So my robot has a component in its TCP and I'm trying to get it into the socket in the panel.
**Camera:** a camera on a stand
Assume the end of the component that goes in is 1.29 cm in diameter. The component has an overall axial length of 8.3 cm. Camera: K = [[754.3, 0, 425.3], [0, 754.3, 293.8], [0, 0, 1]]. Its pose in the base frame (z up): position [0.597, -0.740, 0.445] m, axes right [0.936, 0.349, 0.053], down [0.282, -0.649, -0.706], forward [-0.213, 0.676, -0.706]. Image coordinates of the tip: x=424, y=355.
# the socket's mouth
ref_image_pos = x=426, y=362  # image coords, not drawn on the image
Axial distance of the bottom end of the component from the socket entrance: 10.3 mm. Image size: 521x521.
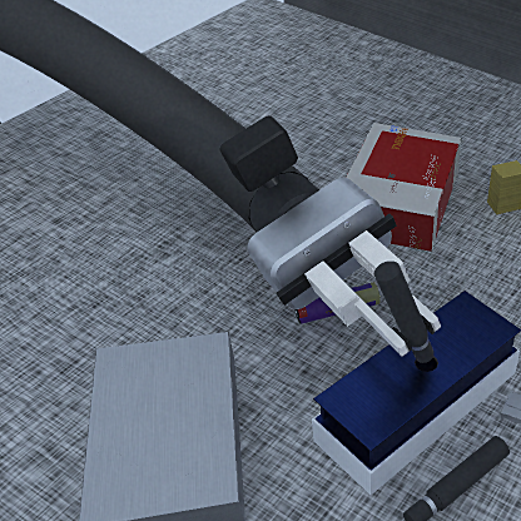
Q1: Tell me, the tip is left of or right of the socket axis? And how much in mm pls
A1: 1.5 mm left
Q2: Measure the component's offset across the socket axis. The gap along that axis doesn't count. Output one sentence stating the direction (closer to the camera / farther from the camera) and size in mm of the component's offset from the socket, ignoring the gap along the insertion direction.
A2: The component is 2.4 mm closer to the camera.
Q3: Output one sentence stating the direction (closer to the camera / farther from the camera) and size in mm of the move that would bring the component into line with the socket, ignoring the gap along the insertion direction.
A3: Move it 2.4 mm farther from the camera.
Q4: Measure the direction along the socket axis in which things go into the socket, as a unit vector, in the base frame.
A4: [0.00, 0.00, -1.00]
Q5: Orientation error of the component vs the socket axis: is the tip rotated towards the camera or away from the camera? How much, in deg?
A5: 5° away
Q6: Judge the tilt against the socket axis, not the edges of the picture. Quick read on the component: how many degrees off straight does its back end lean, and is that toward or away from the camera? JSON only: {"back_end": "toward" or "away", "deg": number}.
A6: {"back_end": "toward", "deg": 5}
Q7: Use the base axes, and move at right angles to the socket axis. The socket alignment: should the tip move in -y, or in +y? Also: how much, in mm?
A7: 2.7 mm +y
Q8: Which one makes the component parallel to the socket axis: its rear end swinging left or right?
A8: right
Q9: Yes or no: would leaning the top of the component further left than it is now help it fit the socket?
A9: no
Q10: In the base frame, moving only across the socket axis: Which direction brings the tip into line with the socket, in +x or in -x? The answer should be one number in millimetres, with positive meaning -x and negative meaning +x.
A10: -0.7
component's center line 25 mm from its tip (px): x=414, y=332
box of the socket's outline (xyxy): [415, 354, 436, 370]
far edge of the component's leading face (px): x=425, y=347
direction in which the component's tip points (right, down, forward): [0.26, 0.64, 0.72]
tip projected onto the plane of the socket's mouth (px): x=424, y=365
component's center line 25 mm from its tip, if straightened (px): x=426, y=329
